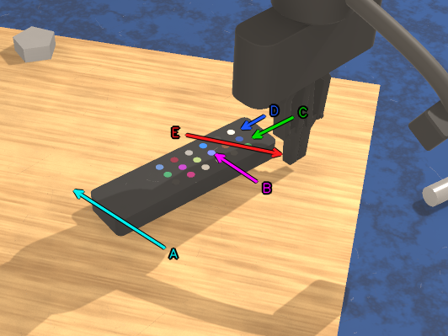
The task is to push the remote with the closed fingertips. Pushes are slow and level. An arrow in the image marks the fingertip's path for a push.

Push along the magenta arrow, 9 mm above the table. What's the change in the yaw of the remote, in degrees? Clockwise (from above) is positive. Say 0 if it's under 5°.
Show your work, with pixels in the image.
The push goes from [256, 181] to [216, 155].
In the image, it goes mostly left.
The center of mass is at [186, 173].
The push's line passes above the center of mass.
Pushing left, above the center of mass, turns it counterclockwise.
Answer: -18
